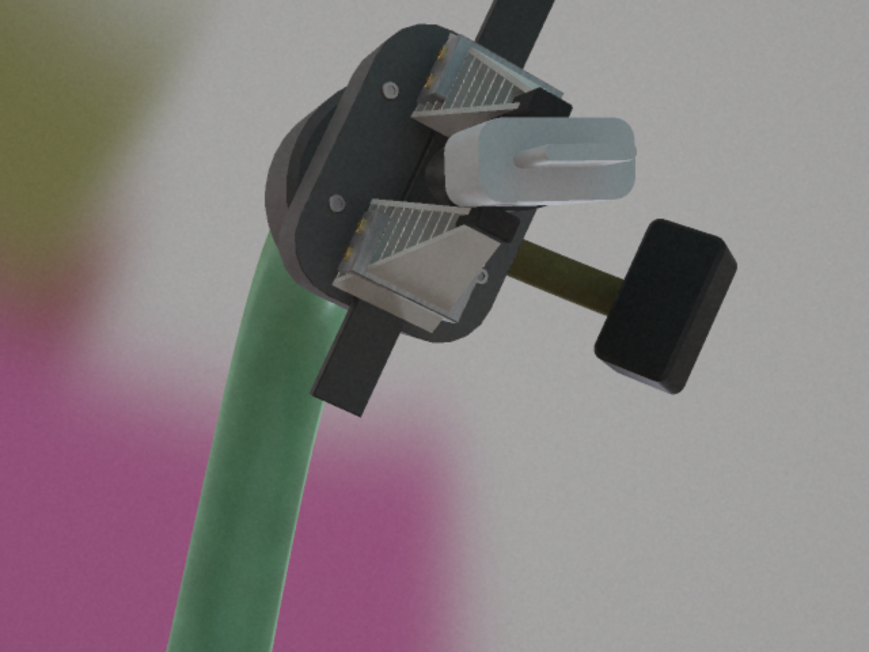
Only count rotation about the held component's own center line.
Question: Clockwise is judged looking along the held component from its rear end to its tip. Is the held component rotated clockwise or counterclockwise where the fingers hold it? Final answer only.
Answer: Clockwise
